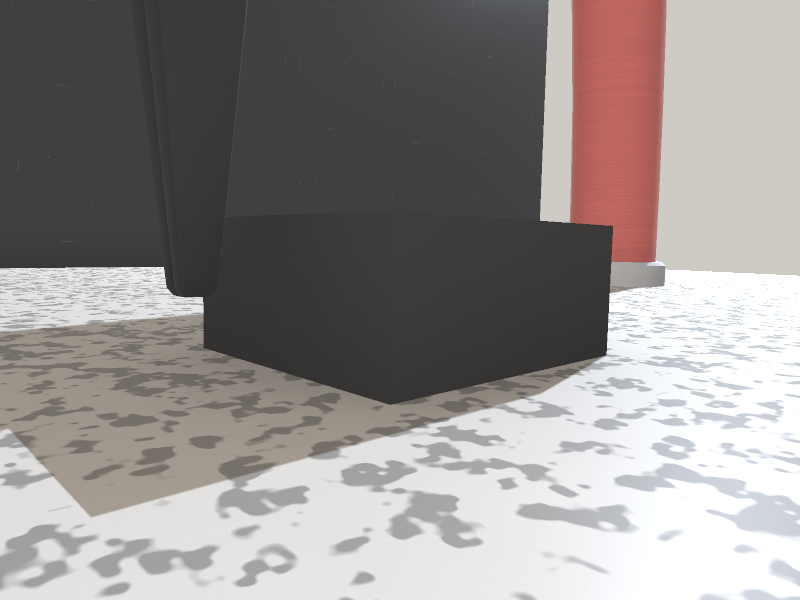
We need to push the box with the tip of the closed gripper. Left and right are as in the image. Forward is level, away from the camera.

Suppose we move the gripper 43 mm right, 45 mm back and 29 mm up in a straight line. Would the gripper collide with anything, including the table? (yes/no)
no
